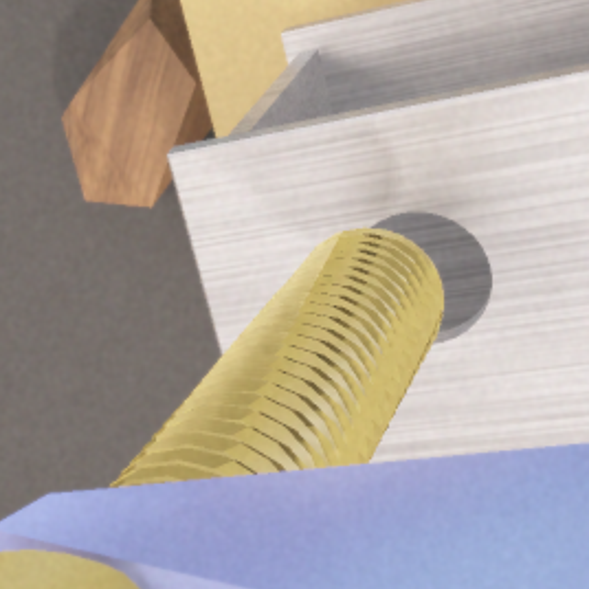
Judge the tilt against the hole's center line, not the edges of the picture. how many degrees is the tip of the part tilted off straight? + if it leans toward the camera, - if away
-4.1°
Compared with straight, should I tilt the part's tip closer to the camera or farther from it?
Closer to the camera.
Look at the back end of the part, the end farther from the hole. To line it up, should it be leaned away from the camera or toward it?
Away
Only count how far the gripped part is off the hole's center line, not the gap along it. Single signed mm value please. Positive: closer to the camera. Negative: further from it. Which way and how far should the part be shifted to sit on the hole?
-3.3
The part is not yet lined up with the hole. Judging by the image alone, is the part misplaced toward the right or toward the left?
Toward the left
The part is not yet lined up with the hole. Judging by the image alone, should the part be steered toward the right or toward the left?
Toward the right
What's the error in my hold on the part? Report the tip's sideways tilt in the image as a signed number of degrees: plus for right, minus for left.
3.3°
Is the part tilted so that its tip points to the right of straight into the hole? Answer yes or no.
yes
